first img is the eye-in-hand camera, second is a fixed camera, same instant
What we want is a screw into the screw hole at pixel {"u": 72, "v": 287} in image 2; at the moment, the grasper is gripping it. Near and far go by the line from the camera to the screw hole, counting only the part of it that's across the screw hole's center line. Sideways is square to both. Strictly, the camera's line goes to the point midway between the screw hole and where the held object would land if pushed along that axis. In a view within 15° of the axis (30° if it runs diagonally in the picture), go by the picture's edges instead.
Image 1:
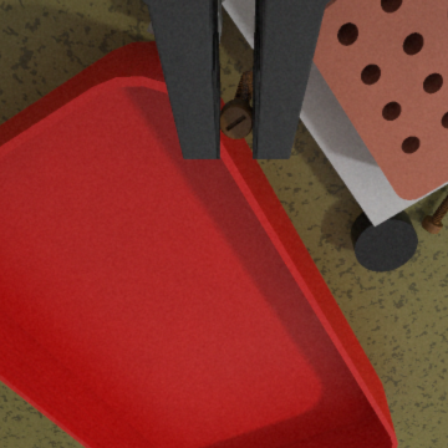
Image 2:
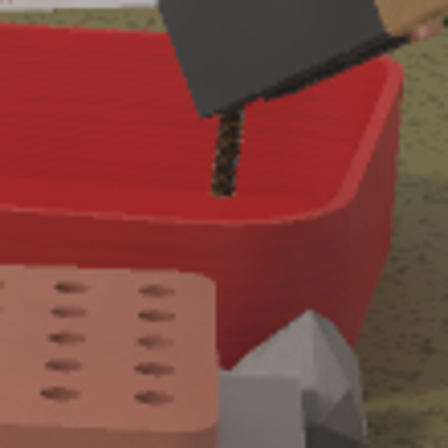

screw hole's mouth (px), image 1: (370, 74)
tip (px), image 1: (248, 78)
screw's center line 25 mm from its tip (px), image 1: (237, 117)
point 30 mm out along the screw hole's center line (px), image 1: (394, 119)
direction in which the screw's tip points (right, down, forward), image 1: [0.12, -0.68, 0.72]
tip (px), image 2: (221, 195)
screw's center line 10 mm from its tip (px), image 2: (230, 129)
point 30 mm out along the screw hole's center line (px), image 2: (81, 85)
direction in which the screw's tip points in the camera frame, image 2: [-0.07, 0.96, 0.27]
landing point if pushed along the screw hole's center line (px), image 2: (218, 245)
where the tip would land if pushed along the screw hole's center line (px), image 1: (248, 68)

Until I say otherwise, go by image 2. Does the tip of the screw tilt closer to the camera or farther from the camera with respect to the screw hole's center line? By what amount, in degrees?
closer, 5°

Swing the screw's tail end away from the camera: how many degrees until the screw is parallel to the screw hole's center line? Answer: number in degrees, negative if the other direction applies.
-5

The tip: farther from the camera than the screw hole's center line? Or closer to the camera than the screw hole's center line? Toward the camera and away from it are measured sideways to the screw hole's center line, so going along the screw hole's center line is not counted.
farther

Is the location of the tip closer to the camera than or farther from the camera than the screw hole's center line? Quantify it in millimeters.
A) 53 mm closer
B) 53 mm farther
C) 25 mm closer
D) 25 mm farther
D

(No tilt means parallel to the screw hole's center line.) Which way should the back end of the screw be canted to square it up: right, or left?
It should be canted left.
